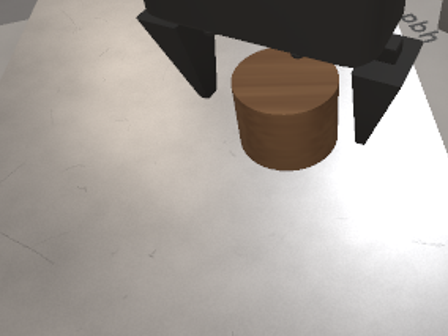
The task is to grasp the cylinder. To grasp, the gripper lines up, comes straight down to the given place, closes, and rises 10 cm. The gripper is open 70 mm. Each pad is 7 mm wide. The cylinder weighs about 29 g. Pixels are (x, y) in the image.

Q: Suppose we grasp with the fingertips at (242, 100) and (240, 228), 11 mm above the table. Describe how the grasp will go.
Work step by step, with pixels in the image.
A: Way in: a finger hits the cylinder at (244, 61).
Answer: A finger hits the cylinder on the way in.
